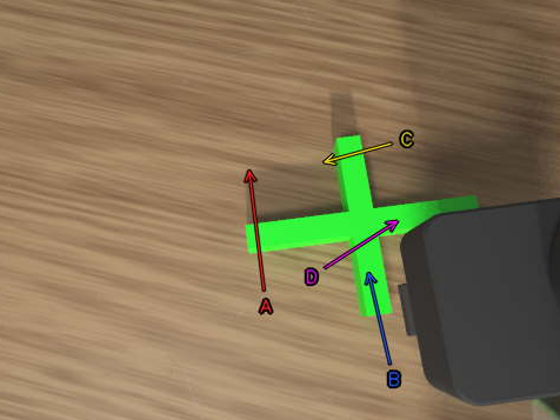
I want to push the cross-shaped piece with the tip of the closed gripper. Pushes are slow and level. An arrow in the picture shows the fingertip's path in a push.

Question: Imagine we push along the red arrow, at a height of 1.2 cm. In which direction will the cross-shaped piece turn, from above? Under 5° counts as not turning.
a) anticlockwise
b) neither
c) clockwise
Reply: c

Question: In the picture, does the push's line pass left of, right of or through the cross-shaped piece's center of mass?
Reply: Left of it

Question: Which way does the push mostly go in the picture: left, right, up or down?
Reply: up
